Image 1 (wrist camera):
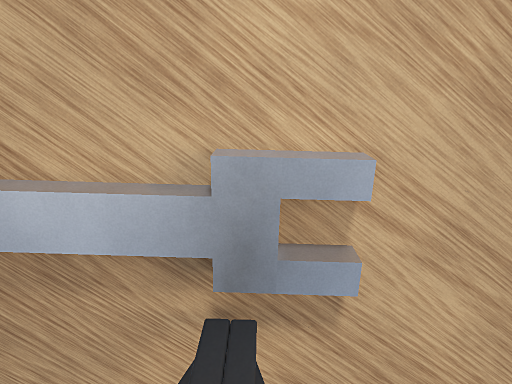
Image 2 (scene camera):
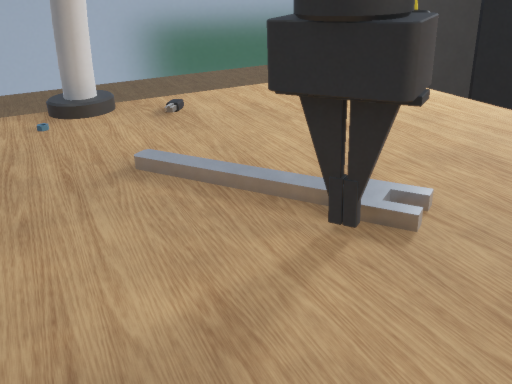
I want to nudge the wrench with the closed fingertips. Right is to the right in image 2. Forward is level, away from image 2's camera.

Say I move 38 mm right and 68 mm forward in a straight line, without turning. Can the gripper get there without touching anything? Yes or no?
No
